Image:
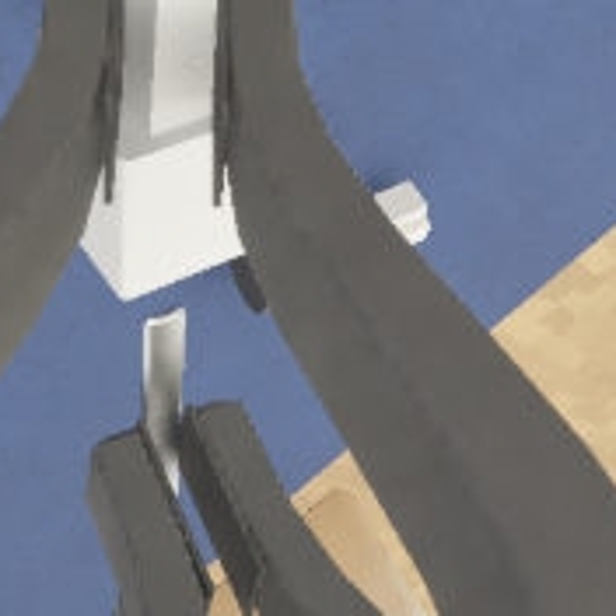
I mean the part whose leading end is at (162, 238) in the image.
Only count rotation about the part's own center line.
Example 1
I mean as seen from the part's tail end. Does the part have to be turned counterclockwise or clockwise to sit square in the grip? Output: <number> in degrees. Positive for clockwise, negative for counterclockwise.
31
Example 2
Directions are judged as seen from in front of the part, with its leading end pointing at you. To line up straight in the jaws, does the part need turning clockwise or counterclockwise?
Counterclockwise
